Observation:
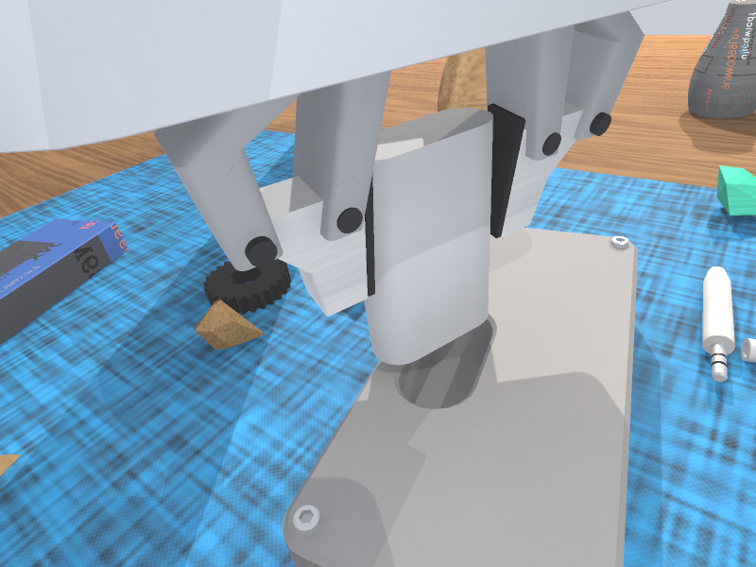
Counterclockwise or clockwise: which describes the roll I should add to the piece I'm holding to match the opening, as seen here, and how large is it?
Counterclockwise, 33°.
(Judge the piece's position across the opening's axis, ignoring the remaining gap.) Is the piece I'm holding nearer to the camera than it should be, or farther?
It's farther than it should be.
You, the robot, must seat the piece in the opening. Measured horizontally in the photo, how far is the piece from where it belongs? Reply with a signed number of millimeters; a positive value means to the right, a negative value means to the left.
-3.9 mm
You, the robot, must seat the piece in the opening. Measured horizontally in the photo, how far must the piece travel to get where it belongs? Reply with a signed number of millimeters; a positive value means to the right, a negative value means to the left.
+3.9 mm
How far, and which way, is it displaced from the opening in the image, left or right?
3.9 mm left
